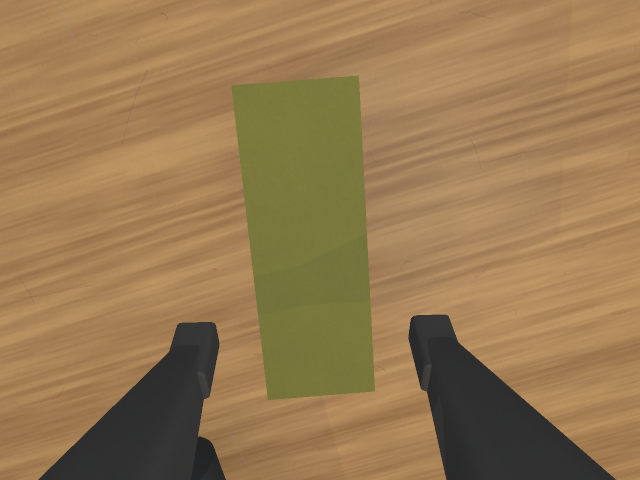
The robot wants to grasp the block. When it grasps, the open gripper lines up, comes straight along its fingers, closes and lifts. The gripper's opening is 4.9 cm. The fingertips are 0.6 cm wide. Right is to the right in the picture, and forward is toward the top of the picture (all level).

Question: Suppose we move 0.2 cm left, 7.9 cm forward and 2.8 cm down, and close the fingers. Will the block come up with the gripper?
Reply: No.

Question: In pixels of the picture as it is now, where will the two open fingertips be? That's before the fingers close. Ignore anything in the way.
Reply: (212, 19) and (393, 15)
